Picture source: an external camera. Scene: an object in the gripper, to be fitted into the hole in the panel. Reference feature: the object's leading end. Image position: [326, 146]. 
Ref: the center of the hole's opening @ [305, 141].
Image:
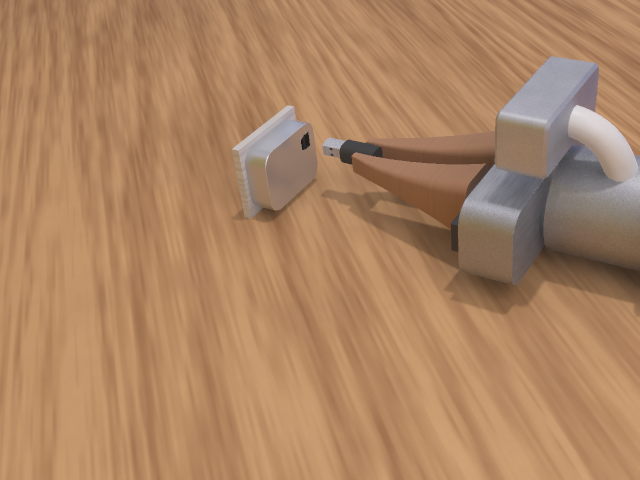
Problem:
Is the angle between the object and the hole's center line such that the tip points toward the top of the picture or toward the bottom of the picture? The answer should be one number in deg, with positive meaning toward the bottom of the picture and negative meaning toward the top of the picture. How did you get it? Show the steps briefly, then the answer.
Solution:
Tip at [326, 146]
10 mm back along its center line: [341, 150]
If it were straight, that would be at [341, 150]
The difference has a component of 0.0 px toward the bottom of the picture
At about 1.87 px/mm, that's 0.0 / 1.87 = 0.0 mm
Its back end leans asin(0.0 / 10) = 0° that way
Answer: 0
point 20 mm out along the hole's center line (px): [336, 148]
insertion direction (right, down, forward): [-0.84, -0.23, 0.49]
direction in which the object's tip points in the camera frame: [-0.84, -0.23, 0.48]
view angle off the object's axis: 60 deg
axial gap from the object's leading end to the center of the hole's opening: 13.6 mm
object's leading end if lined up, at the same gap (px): [326, 146]
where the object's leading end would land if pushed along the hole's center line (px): [305, 142]
